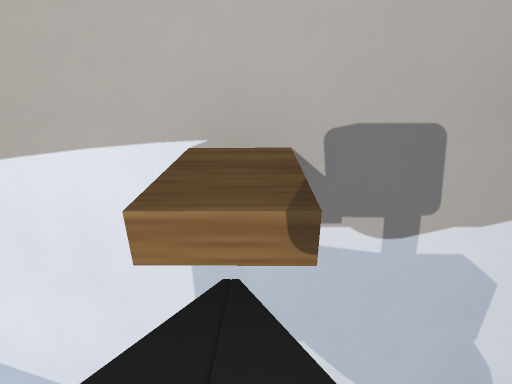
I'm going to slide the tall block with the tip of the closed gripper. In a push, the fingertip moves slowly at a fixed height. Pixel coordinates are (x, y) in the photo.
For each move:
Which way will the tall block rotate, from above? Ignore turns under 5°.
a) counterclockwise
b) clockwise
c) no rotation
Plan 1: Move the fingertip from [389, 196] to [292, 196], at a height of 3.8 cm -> c
